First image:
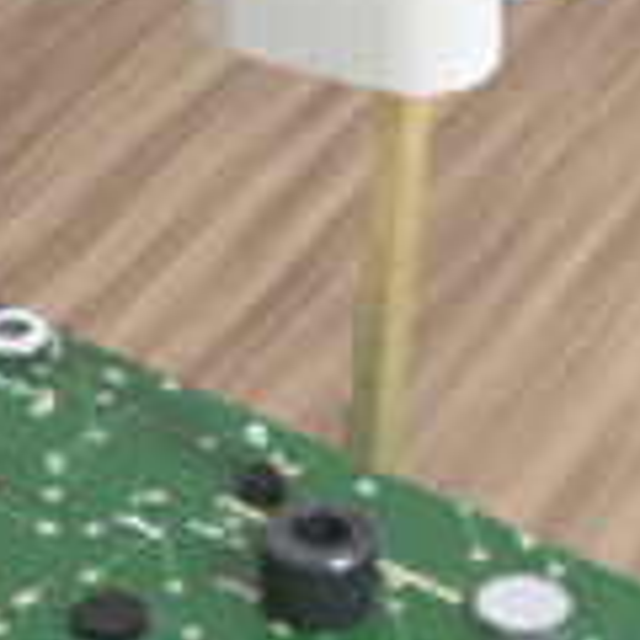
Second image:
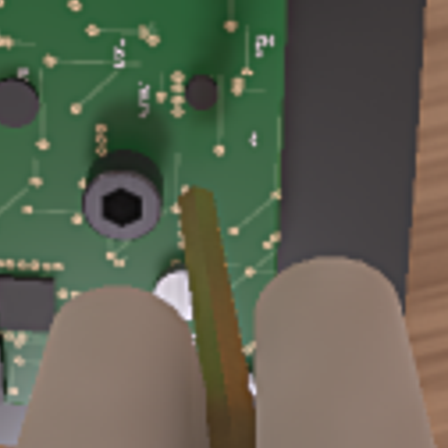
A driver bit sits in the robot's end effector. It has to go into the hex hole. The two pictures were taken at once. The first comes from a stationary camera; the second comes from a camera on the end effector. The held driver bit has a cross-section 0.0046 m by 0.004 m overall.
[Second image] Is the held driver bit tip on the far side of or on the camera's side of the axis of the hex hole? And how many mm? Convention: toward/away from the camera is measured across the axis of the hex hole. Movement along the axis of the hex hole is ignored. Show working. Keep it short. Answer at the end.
The second image: leading end at [196, 201], hex hole at [121, 207]
The first image: leading end at [369, 463], hex hole at [319, 530]
Let g be the gap along the axis, d the offset away from the second image's camera, and s the offset to the right in the second image
s ≈ 8.4 mm
In the second image it looks -1.8 mm out along the axis: 0.45 g + 0.89 d - 0.06 s = -1.8
In the first image it looks 5.3 mm out along the axis: 0.83 g - 0.36 d + 0.43 s = 5.3
Solving: g = 1.1 mm, d = -2.0 mm
=> camera's side, 2.0 mm
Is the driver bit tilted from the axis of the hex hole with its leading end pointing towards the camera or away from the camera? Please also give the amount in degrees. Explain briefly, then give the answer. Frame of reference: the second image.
If it were straight, the driver bit would be seen about 26° from end-on
It's seen about 27° from end-on
Its rear end leans 27 - 26 = 1° away from the camera, so its leading end points towards the camera
=> towards, 1°
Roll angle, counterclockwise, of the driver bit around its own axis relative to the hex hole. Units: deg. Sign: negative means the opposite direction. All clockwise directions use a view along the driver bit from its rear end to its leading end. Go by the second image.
11
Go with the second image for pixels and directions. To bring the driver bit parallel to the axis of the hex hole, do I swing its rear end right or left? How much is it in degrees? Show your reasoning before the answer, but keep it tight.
Leading end at [196, 201]
30 mm back along its center line: [219, 344]
If it were straight, that would be at [196, 342]
The difference has a component of 23.0 px right
At about 11.22 px/mm, that's 23.0 / 11.22 = 2.0 mm
Its rear end leans asin(2.0 / 30) = 4° that way, so its leading end points left
=> left, 4°
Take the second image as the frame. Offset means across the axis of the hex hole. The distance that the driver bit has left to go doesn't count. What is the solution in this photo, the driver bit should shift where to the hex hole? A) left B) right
A
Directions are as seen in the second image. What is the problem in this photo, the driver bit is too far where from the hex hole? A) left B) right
B
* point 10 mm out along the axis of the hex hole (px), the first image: [322, 420]
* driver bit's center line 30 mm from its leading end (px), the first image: [401, 116]
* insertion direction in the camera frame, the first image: [-0.05, 0.81, 0.59]
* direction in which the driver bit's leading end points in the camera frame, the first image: [-0.10, 0.83, 0.54]
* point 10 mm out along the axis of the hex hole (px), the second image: [116, 247]
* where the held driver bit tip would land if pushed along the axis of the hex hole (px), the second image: [196, 197]
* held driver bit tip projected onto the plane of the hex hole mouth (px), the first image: [368, 476]
